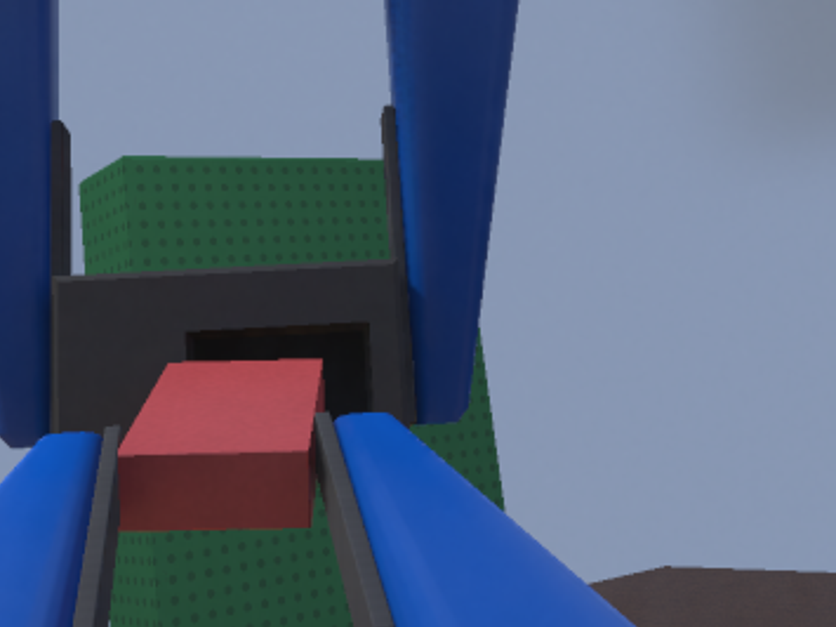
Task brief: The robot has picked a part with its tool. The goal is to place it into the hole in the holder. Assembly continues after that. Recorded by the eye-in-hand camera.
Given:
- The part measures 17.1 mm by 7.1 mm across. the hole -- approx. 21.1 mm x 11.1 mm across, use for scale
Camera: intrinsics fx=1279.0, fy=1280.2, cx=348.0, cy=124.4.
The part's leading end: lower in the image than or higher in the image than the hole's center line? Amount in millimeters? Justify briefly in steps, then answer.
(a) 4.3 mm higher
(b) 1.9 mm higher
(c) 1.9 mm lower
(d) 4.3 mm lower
Tip at [246, 391], hole at [279, 375]
Gap along the axis ≈ 2.6 mm
Pushed straight in, it lands at [247, 392]
Its miss has a component of 17.2 px down in the image
Scale that way ≈ 8.98 px/mm
Offset = 17.2 / 8.98 = 1.9 mm
Answer: c
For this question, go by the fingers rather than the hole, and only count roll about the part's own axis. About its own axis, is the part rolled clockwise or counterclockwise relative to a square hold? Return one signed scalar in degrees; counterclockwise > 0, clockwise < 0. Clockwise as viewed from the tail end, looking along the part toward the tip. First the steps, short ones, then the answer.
Across its tip, its midline runs from [170, 393] to [323, 390]
Square in the fingers, that would run from [170, 393] to [323, 390]
So it's rolled about 0°
Answer: 0
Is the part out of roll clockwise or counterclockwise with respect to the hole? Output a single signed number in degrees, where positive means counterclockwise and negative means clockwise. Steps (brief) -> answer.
Across its tip, its midline runs from [170, 393] to [323, 390]
Matched to the hole, that would run from [170, 395] to [323, 388]
So it's rolled about 1° clockwise
Answer: -1
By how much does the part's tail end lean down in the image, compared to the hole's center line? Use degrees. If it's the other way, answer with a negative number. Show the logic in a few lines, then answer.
Tip at [246, 391]
20 mm back along its center line: [225, 454]
If it were straight, that would be at [238, 384]
The difference has a component of 70.2 px down in the image
At about 10.69 px/mm, that's 70.2 / 10.69 = 6.6 mm
Its tail end leans asin(6.6 / 20) = 19° that way, so its tip points up in the image
Answer: 19
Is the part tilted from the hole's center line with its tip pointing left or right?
Right
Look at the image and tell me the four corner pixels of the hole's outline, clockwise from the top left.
[185, 331], [369, 321], [375, 420], [187, 431]
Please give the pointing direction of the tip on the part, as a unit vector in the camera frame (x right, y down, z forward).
[0.02, -0.09, 1.00]
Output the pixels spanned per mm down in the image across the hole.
8.9
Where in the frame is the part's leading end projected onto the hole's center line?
[279, 374]
